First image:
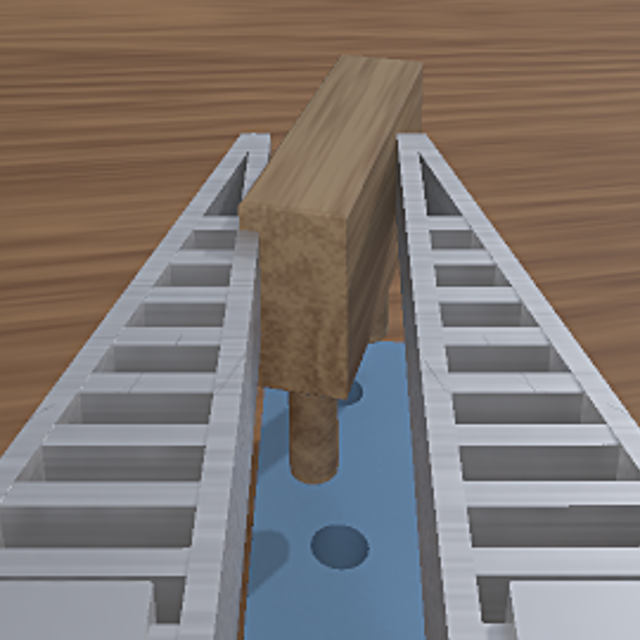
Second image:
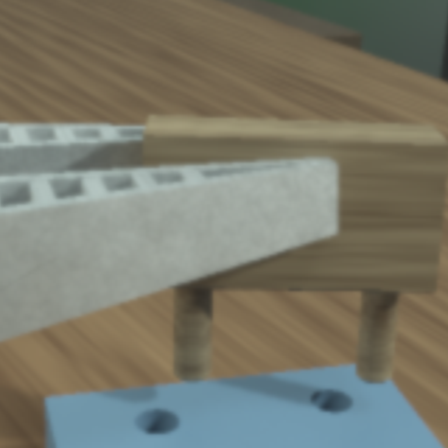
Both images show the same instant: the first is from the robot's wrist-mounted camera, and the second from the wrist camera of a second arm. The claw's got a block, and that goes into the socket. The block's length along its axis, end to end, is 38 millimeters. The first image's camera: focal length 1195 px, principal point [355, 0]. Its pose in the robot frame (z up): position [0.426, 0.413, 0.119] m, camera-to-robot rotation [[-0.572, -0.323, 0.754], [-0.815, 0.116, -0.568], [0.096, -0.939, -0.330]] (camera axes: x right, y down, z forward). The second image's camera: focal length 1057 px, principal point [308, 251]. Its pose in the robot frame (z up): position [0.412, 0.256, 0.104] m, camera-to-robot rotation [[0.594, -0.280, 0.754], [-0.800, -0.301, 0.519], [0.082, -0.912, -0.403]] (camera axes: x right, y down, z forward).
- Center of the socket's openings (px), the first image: [339, 461]
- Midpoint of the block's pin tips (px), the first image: [343, 397]
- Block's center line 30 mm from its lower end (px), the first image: [342, 182]
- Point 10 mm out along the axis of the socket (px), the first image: [346, 393]
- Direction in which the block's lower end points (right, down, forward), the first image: [0.00, 0.94, 0.33]
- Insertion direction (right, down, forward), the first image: [-0.10, 0.94, 0.33]
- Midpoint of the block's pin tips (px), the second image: [283, 376]
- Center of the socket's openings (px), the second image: [247, 410]
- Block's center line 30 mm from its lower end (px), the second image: [293, 181]
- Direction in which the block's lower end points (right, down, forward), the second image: [-0.05, 0.95, 0.32]
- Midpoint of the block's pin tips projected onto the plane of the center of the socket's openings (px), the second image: [280, 407]
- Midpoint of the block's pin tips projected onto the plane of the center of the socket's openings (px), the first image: [339, 432]

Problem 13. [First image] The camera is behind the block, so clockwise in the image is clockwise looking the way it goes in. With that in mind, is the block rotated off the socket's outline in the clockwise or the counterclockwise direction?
It's rotated off in the clockwise direction.

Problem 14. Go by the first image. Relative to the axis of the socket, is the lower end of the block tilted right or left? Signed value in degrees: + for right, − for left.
5.4

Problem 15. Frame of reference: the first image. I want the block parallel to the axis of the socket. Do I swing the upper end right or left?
Right

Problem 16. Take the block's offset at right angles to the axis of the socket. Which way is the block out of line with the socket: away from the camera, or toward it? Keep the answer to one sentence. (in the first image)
It is out of line away from the camera.

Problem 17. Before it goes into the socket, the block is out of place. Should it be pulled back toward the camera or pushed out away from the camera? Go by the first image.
Pulled back

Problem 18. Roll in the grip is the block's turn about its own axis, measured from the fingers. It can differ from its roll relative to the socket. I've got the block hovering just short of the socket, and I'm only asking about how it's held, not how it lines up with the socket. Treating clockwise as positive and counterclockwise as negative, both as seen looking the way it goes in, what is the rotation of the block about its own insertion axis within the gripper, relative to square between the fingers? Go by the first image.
14.4°

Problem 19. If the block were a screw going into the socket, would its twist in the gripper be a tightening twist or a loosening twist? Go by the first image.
It would be a tightening twist of 14.4 degrees.

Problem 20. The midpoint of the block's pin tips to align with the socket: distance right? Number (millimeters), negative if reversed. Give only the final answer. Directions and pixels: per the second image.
-5

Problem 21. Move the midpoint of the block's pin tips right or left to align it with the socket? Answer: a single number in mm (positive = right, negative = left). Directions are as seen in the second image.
-5
